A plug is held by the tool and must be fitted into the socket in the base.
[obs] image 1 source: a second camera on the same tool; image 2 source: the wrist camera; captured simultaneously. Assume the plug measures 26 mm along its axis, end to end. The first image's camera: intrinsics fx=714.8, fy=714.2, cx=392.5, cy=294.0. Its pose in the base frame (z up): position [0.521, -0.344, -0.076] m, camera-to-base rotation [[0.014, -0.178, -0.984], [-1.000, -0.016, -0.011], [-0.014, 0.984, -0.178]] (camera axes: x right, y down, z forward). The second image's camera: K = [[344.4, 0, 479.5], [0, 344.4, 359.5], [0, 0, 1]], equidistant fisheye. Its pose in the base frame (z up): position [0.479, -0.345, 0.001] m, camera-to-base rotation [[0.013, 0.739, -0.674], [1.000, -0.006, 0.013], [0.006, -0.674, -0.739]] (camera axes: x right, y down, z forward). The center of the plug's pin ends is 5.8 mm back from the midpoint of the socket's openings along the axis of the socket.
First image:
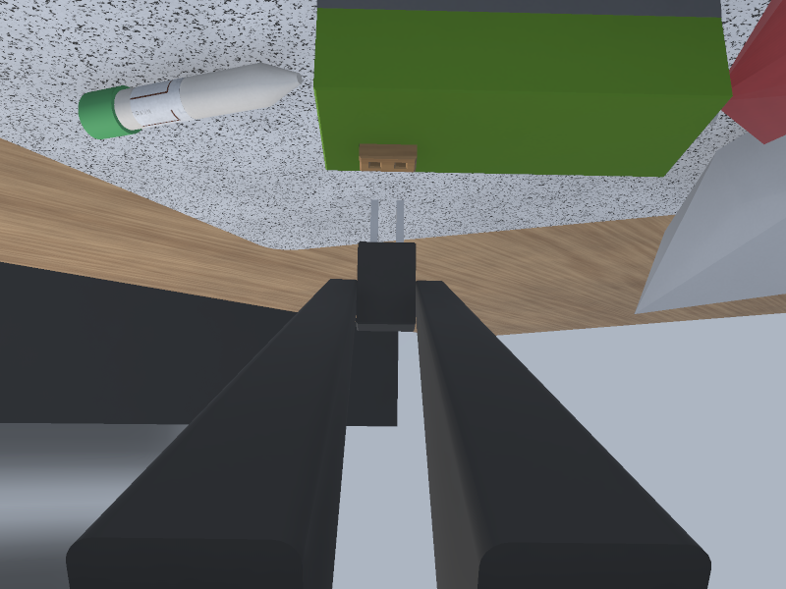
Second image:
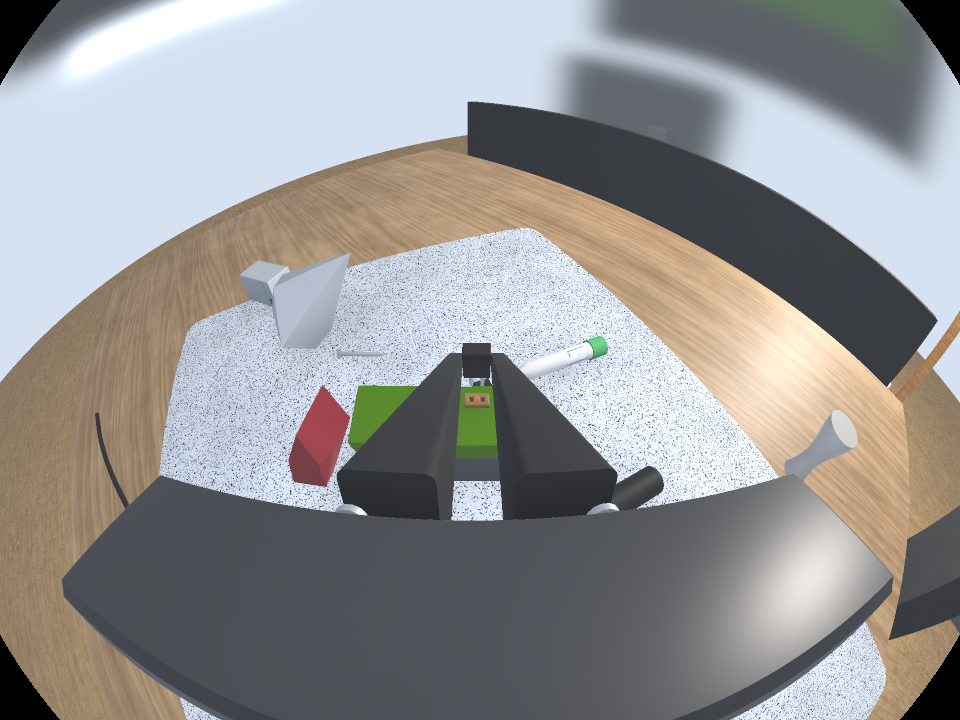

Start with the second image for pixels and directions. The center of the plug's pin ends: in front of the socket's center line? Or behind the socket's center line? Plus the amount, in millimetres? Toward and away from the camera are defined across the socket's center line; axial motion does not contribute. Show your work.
The second image: tip at (476, 384), socket at (476, 399)
The first image: tip at (387, 201), socket at (387, 165)
Let g be the gap along the axis, d the offset away from the second image's camera, and s the offset to the right in the second image
s ≈ -0.1 mm
In the second image it looks 6.6 mm out along the axis: 0.49 g + 0.87 d = 6.6
In the first image it looks 7.2 mm out along the axis: 0.89 g + 0.46 d = 7.2
Solving: g = 5.9 mm, d = 4.3 mm
Answer: 4.3 mm behind
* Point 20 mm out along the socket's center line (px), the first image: (386, 260)
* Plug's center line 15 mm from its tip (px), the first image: (386, 272)
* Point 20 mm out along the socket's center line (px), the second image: (476, 375)
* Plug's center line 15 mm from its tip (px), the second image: (476, 365)
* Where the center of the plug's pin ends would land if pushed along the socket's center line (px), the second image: (476, 390)
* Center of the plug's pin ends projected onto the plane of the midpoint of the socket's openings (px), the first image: (387, 175)
